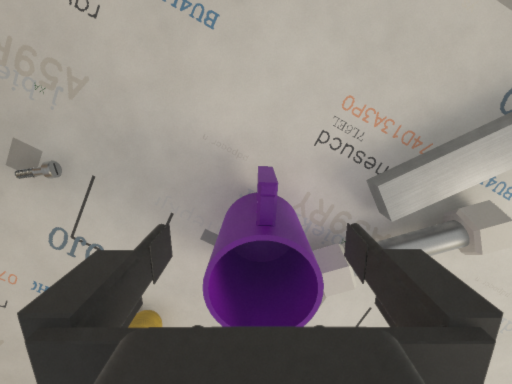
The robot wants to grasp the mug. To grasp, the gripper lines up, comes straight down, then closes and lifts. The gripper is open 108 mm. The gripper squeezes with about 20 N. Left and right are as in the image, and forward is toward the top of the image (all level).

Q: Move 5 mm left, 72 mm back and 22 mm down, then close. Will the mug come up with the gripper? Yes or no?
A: No

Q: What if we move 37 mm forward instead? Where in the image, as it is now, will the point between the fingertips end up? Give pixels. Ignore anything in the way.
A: (258, 181)

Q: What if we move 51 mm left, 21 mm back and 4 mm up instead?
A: (176, 272)

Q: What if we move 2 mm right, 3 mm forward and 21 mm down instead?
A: (260, 221)
